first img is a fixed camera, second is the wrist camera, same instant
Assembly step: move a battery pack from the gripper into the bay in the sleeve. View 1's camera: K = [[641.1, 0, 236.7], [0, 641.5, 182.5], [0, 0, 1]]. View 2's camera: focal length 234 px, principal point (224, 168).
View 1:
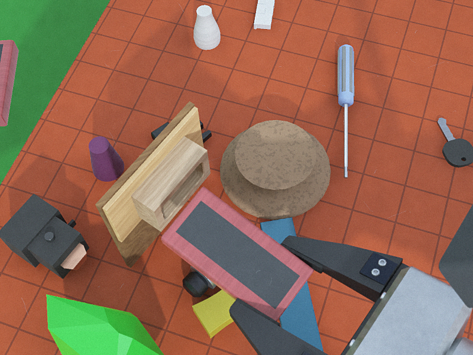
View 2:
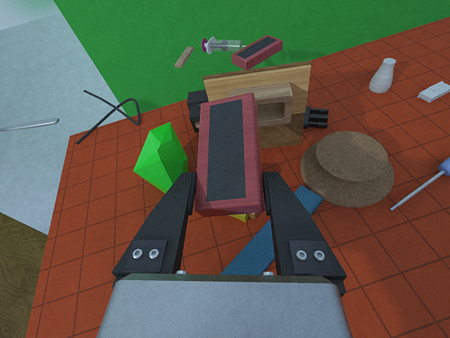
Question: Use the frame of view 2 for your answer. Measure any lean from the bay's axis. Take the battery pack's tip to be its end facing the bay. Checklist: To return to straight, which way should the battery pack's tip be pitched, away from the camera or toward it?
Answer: The tip should be pitched 11° away from the camera.
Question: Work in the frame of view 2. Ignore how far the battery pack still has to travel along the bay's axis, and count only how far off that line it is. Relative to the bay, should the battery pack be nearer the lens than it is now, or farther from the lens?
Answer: Farther
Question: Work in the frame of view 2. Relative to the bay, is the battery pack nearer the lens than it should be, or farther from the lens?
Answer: Nearer
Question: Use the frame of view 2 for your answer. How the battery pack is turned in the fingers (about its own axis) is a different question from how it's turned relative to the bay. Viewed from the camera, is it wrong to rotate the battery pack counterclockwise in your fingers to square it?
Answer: Yes
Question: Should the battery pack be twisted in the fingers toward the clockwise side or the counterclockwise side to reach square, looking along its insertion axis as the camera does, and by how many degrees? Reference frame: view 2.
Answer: the clockwise side, 14 degrees
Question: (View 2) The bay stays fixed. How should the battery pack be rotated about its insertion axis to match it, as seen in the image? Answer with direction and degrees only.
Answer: clockwise 7 degrees
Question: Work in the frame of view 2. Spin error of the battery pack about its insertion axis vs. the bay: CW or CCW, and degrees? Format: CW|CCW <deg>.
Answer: CCW 7
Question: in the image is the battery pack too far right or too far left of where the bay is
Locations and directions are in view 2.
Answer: too far left
